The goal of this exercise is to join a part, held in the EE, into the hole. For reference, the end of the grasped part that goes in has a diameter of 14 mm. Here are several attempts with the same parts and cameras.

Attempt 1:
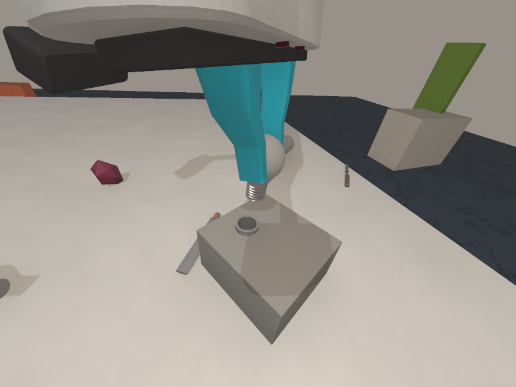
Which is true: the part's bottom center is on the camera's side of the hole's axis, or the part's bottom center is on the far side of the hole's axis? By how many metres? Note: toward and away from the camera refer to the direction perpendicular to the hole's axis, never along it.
0.001 m to the far side
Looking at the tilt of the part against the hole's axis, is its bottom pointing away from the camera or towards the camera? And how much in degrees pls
5° away
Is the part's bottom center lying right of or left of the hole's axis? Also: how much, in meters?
0.004 m right
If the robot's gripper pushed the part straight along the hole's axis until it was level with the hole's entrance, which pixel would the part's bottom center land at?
[252, 222]

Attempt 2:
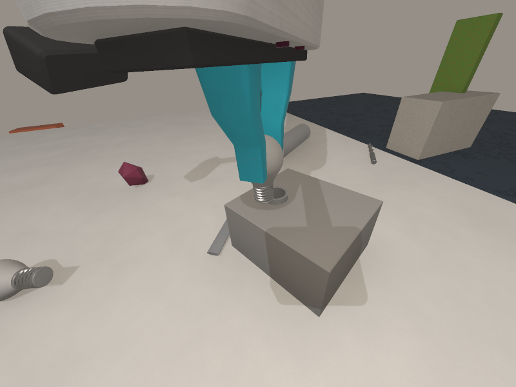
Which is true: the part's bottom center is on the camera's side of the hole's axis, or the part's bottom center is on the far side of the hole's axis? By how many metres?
0.009 m to the camera's side
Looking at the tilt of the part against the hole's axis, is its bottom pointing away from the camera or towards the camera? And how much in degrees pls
5° away
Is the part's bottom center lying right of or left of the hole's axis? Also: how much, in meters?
0.008 m left
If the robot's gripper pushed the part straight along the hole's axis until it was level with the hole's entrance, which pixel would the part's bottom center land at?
[264, 199]

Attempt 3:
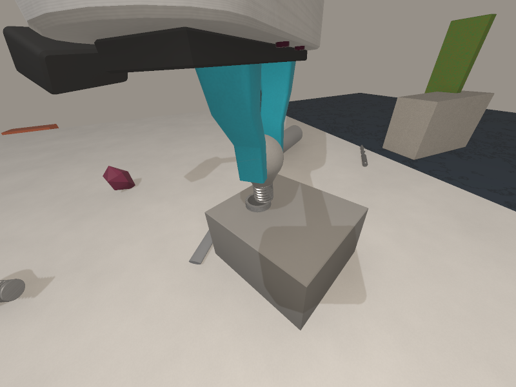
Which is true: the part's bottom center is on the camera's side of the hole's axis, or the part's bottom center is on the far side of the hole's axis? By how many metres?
0.001 m to the camera's side
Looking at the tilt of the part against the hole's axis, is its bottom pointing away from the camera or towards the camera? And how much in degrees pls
5° away
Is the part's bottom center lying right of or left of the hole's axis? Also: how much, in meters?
0.004 m right
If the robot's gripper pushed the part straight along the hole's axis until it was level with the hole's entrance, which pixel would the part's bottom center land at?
[264, 200]

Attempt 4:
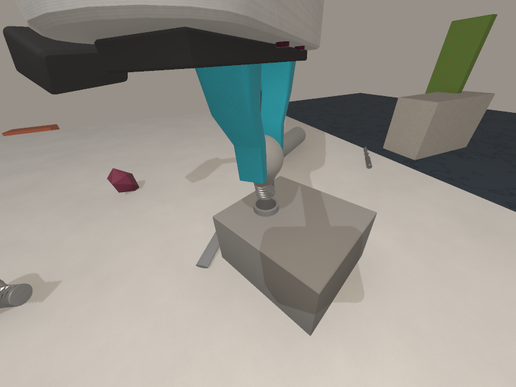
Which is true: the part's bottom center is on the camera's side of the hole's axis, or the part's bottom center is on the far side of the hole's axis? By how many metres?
0.005 m to the far side
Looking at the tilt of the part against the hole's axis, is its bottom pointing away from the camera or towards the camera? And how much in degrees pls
12° away
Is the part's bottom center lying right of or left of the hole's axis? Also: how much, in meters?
0.000 m
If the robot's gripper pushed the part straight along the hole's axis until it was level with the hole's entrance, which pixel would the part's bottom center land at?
[266, 199]

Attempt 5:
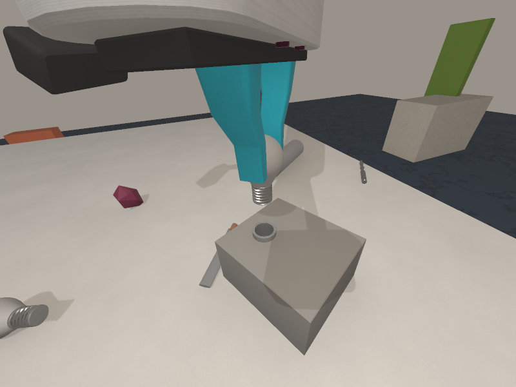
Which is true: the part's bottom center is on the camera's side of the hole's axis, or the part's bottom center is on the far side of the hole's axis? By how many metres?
0.000 m
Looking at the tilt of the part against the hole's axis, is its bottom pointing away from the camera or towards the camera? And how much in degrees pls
0°
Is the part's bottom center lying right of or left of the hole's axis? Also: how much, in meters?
0.000 m
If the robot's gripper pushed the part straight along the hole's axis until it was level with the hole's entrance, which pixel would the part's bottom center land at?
[264, 229]

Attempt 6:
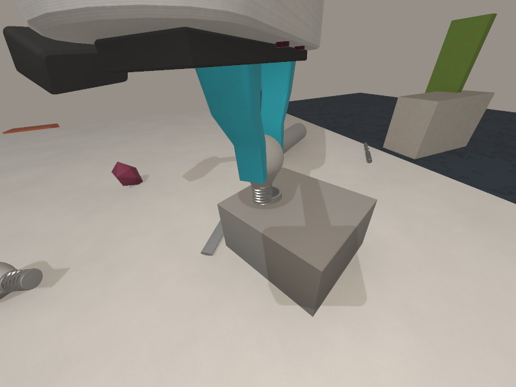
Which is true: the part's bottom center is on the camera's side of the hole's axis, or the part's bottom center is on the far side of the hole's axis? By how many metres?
0.010 m to the camera's side
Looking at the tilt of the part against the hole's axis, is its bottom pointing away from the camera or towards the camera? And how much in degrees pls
0°
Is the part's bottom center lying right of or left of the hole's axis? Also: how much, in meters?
0.005 m left
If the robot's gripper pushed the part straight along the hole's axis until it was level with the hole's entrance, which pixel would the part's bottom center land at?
[262, 199]

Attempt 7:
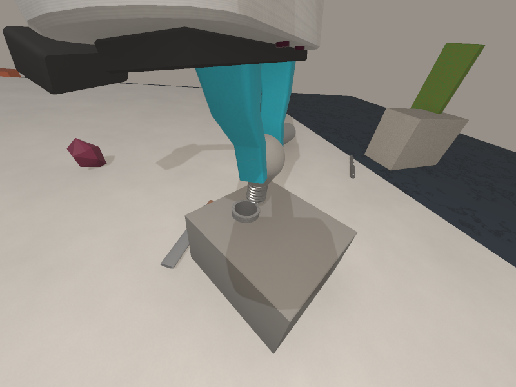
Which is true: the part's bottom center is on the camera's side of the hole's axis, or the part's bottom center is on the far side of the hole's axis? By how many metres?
0.010 m to the far side
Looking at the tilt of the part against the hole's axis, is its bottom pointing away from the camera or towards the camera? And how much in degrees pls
0°
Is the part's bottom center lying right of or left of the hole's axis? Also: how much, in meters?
0.006 m right
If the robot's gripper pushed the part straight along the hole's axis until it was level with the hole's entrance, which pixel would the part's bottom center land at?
[255, 199]
